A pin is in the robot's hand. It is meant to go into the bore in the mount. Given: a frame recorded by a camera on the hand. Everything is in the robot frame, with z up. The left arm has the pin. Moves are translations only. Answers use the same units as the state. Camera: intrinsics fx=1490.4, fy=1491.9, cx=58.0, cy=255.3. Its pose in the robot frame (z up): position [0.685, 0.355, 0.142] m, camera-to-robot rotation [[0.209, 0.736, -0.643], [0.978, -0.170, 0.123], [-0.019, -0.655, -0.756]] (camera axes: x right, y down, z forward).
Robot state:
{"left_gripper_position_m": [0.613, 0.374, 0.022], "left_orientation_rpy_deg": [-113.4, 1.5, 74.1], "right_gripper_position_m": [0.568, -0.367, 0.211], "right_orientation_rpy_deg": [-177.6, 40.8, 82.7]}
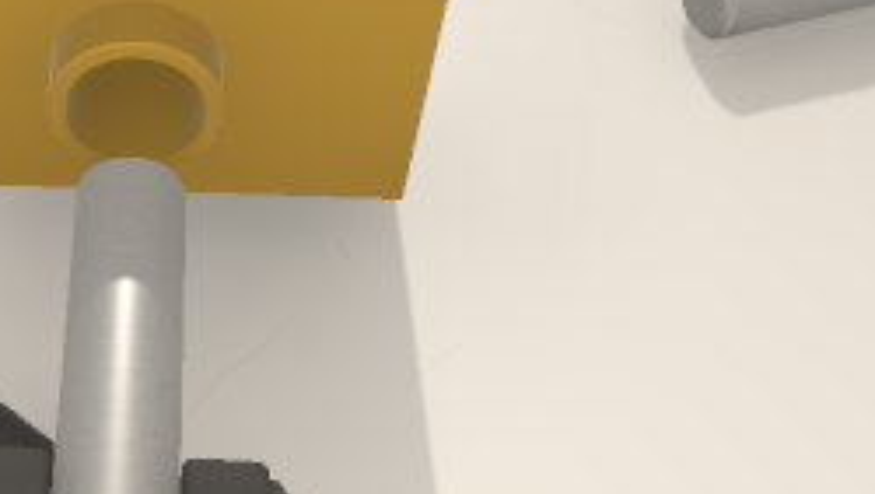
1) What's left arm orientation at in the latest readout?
[-113.4, 1.5, 74.1]

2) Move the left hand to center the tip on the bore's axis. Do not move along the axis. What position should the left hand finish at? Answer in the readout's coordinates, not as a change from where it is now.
[0.613, 0.374, 0.029]
